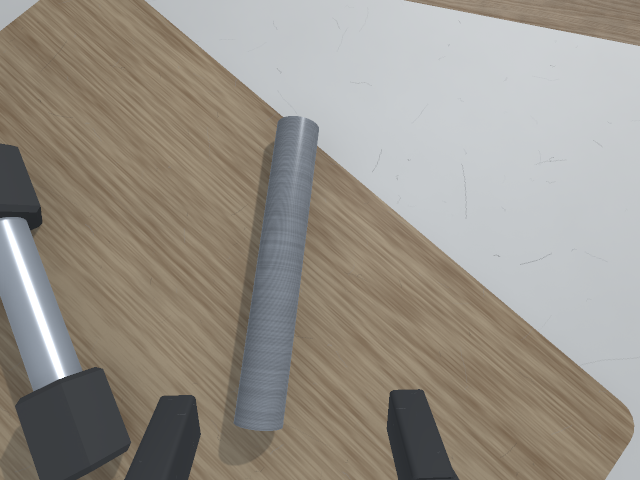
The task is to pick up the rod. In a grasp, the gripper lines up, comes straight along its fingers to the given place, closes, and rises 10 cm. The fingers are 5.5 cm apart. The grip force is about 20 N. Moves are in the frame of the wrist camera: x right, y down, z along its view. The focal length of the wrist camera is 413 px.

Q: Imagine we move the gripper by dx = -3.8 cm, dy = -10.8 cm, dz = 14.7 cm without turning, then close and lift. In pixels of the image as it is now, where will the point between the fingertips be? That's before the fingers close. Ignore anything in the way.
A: (249, 151)

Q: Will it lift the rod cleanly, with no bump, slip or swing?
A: No.

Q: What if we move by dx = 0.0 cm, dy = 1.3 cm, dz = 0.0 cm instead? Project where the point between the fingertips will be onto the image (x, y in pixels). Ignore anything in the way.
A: (293, 458)

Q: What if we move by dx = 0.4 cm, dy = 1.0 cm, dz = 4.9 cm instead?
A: (311, 387)

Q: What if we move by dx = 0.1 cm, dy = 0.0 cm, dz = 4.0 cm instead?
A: (301, 369)

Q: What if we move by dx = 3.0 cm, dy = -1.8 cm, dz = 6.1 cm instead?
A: (370, 314)

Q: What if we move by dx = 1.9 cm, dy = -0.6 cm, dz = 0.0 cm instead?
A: (360, 390)

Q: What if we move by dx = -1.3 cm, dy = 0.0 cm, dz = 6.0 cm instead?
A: (271, 355)

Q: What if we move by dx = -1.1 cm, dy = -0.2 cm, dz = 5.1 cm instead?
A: (274, 357)

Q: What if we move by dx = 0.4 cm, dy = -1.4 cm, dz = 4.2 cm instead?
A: (309, 331)
